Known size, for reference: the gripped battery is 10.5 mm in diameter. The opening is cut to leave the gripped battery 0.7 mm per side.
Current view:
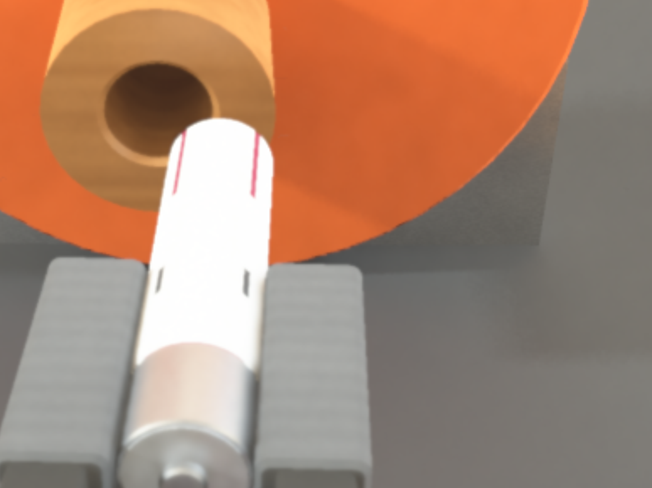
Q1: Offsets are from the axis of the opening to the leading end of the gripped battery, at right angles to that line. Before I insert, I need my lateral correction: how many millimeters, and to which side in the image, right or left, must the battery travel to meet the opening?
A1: 7 mm, left
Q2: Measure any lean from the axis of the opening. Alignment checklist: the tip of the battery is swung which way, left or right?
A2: right
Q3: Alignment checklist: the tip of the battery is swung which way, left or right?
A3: right
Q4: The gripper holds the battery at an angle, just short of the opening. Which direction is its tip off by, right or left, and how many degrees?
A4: Right, 3 degrees
